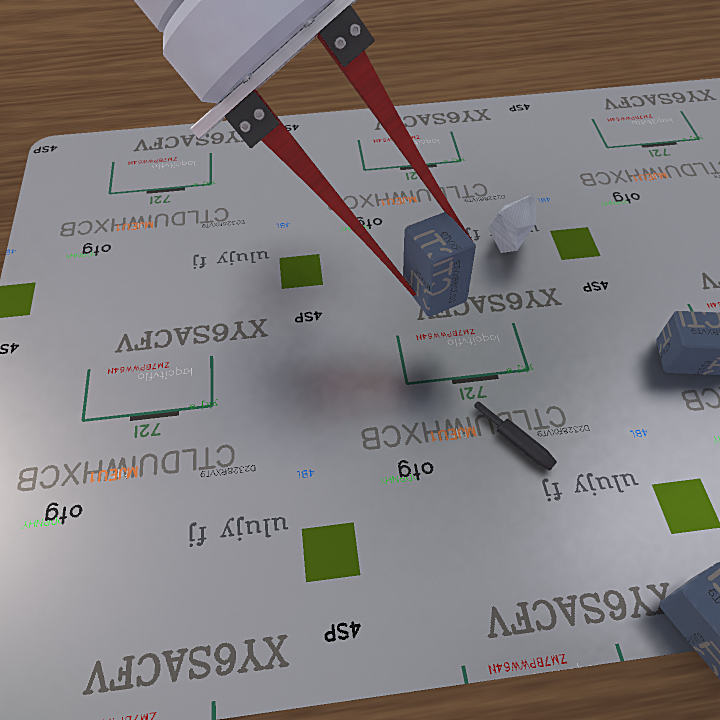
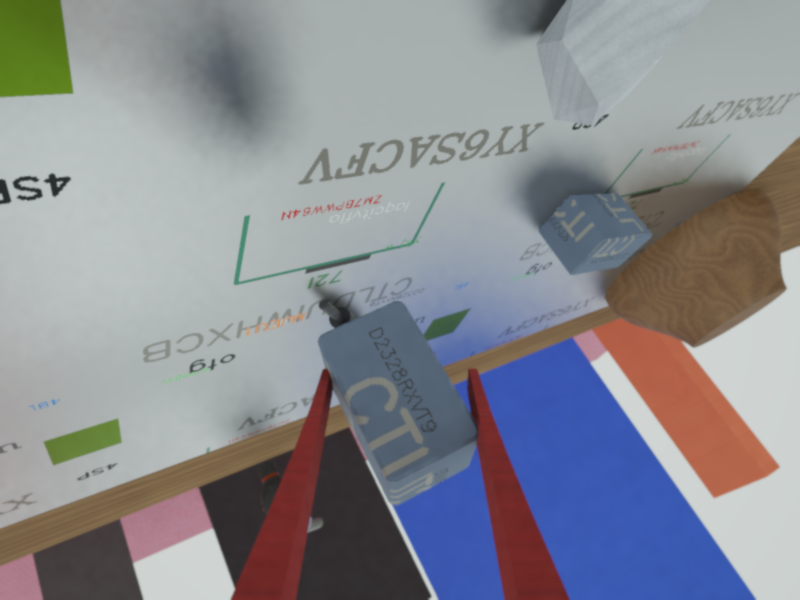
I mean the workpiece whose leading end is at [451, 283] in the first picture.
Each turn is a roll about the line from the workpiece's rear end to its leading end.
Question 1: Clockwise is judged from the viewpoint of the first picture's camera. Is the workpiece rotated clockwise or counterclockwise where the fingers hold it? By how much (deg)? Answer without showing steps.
Clockwise, 28°
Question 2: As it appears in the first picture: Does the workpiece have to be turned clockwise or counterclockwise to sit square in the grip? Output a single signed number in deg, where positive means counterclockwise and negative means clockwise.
+28
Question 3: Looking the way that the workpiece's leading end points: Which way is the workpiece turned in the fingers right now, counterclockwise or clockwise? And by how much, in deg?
Counterclockwise, 28°
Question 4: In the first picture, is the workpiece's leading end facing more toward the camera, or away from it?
Toward
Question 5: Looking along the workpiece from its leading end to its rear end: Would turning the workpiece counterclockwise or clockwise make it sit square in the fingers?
Counterclockwise
